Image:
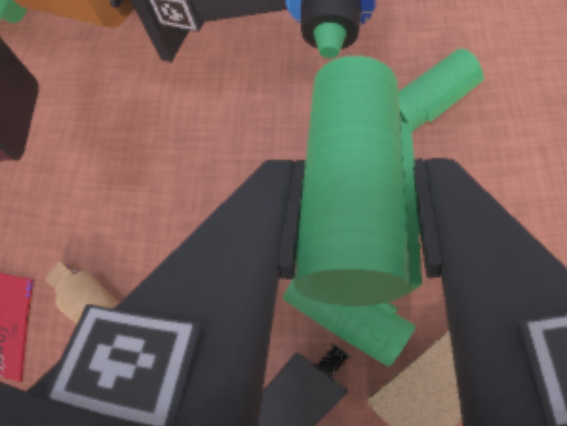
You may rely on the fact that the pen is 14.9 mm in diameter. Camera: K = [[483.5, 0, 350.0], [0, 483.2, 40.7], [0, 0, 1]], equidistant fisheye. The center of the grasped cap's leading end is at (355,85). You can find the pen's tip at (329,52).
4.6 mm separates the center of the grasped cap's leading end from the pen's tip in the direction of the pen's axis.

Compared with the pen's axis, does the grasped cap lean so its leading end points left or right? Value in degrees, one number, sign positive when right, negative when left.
1
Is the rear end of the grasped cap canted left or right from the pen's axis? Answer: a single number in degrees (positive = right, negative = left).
-1
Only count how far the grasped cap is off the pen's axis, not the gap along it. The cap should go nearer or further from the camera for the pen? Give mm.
Nearer, 6.4 mm.
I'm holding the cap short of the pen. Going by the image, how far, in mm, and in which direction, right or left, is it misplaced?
6.1 mm, right
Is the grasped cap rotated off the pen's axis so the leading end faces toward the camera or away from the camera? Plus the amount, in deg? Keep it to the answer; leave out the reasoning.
11 deg away
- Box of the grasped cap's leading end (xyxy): [313, 55, 397, 113]
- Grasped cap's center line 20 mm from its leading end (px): (354,157)
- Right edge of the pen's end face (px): (339,52)
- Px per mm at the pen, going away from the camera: 2.7
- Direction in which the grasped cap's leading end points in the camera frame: [0.02, -0.65, 0.76]
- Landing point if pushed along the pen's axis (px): (355,69)
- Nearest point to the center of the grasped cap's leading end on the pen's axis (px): (328,69)
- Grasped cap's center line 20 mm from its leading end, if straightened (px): (356,166)
